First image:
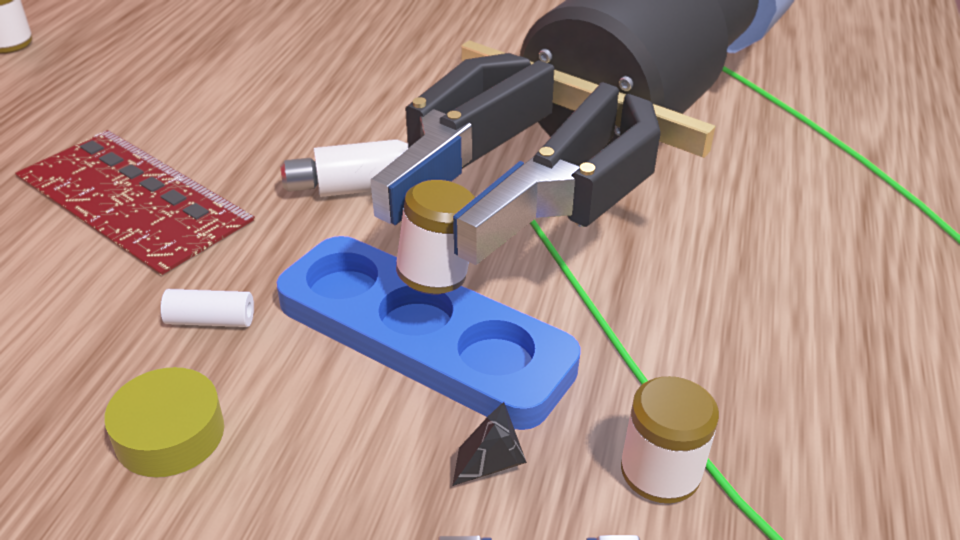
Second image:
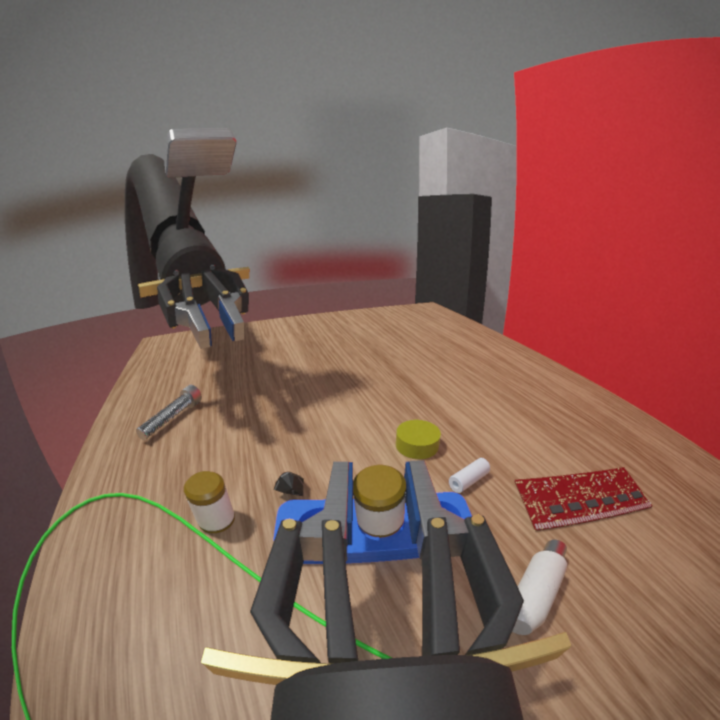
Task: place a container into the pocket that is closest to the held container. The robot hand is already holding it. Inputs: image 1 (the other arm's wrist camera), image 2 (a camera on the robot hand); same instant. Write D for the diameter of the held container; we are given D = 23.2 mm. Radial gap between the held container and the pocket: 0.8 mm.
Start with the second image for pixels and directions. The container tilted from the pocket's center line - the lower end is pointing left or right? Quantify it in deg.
3 degrees right
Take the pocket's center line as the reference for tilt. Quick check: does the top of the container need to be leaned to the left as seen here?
No.
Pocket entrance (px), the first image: (416, 309)
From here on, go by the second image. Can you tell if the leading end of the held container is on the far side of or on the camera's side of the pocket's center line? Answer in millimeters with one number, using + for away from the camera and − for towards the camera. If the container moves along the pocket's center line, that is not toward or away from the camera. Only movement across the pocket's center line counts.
-6.8
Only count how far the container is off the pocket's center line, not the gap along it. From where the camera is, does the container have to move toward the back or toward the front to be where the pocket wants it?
back
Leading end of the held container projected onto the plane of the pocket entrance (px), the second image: (379, 532)
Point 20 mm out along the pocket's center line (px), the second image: (382, 496)
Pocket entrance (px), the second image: (381, 522)
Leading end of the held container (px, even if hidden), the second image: (380, 519)
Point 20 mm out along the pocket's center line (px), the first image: (414, 263)
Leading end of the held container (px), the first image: (430, 276)
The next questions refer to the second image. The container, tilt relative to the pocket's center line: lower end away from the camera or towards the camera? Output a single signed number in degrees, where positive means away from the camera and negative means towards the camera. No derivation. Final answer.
+9
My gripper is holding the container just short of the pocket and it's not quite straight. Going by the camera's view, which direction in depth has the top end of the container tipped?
Toward the camera
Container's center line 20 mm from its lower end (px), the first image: (438, 226)
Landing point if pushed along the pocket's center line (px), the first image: (430, 299)
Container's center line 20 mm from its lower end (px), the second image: (379, 496)
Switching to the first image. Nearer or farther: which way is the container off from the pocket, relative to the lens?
Farther
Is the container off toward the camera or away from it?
away
